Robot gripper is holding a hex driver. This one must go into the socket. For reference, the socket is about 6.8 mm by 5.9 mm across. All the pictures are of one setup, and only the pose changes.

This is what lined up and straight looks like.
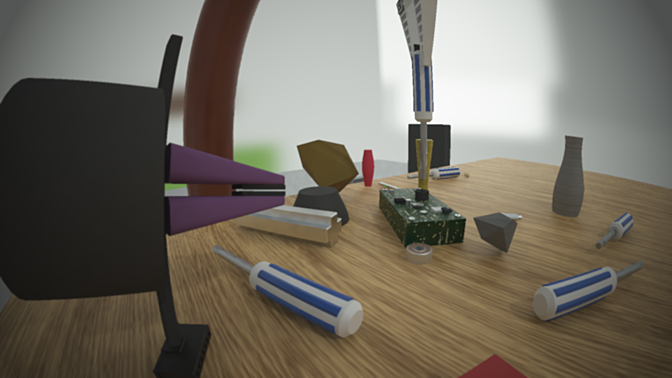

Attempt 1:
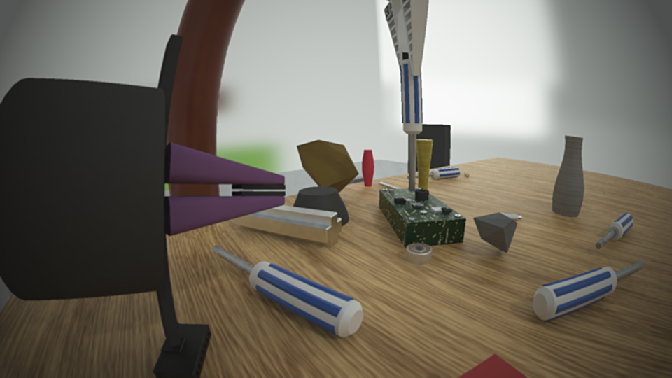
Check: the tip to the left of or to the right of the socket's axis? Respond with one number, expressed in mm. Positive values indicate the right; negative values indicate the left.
-10.3
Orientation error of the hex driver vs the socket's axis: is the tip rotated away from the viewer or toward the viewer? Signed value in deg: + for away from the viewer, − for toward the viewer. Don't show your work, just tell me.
2
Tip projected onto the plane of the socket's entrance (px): (411, 191)

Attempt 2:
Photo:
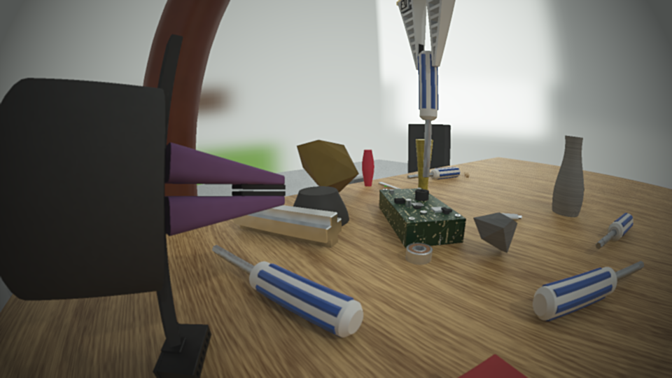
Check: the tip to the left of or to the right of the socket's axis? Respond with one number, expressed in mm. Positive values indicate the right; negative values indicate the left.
3.2
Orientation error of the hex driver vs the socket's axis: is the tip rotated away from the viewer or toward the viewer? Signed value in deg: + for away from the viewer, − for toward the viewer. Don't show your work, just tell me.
-5
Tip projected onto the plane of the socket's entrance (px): (425, 191)

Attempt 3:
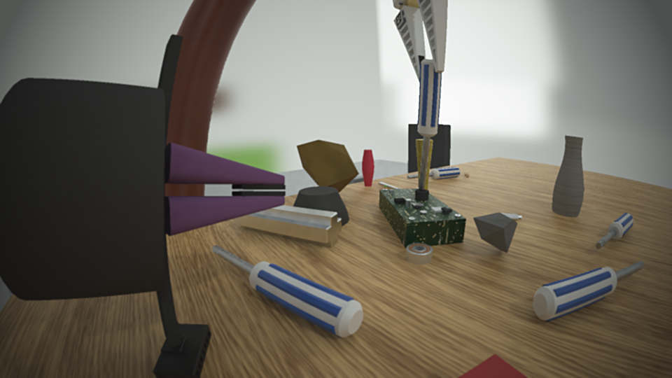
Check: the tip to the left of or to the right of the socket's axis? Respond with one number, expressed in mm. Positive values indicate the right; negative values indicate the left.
-1.0
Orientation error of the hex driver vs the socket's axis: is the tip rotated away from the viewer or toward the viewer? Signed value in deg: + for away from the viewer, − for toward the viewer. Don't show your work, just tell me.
12
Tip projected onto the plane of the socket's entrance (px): (421, 189)

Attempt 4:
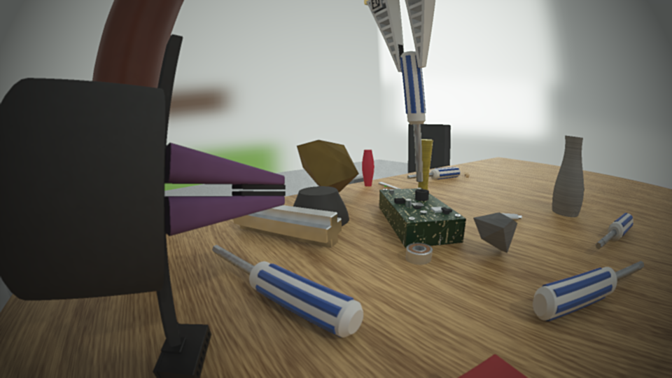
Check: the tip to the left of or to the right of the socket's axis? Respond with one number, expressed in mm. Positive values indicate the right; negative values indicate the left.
-3.0
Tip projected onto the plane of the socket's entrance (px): (419, 191)

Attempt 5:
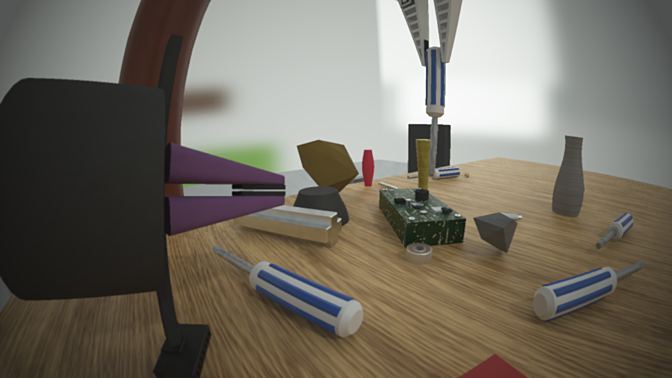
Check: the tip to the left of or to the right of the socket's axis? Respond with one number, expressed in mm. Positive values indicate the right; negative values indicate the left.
8.1
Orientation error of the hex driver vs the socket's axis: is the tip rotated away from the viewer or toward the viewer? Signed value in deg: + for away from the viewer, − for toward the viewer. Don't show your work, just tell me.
-6
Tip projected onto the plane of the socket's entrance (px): (430, 192)

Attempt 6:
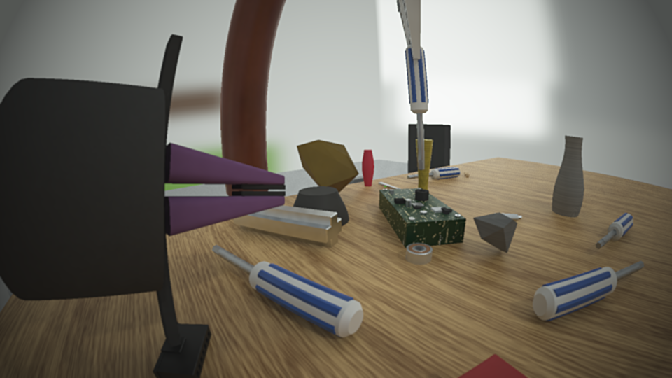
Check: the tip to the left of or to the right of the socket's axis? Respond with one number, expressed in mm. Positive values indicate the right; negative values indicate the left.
-1.6
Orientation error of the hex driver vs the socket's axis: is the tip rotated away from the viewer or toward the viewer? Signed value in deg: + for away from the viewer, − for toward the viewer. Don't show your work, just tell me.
-2
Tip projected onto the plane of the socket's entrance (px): (420, 189)
